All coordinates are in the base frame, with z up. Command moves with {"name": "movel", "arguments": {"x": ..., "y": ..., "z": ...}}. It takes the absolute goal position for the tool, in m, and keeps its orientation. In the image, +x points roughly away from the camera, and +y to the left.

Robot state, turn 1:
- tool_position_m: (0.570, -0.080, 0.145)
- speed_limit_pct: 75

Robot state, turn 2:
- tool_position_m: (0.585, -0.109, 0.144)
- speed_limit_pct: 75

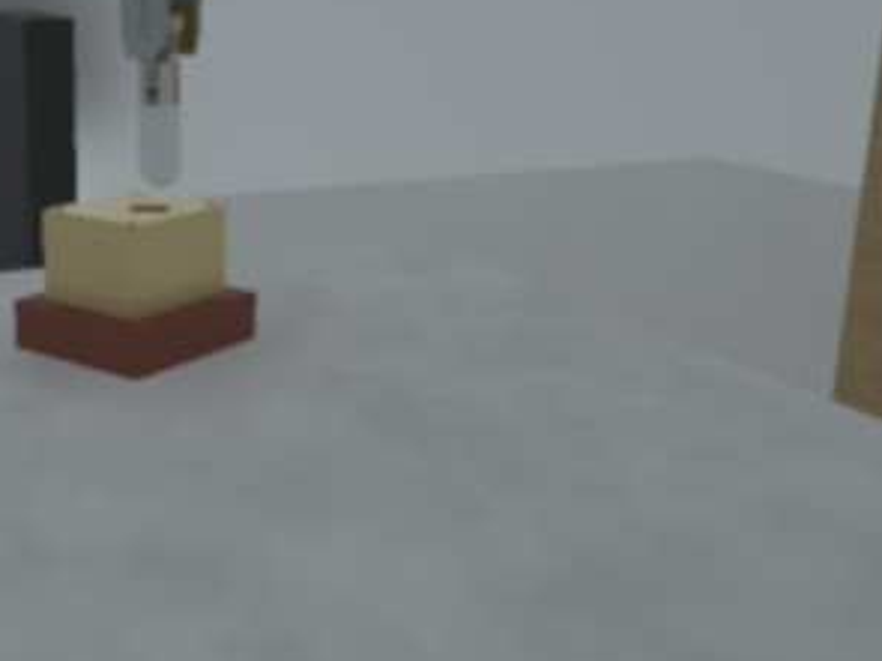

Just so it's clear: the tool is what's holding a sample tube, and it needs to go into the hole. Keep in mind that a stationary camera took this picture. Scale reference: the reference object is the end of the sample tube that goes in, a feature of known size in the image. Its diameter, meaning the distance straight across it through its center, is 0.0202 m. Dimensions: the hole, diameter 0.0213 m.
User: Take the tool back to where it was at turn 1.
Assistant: {"name": "movel", "arguments": {"x": 0.570, "y": -0.080, "z": 0.145}}
